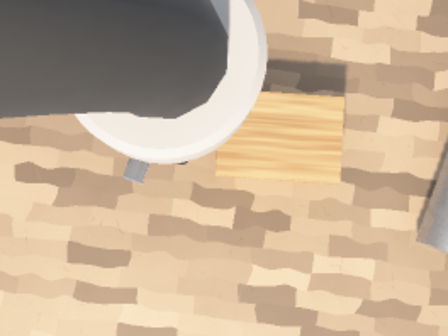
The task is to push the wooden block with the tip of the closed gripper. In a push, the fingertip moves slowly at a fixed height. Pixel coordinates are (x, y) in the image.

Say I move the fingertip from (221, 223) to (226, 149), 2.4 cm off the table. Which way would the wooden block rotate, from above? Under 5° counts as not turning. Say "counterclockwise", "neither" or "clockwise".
clockwise
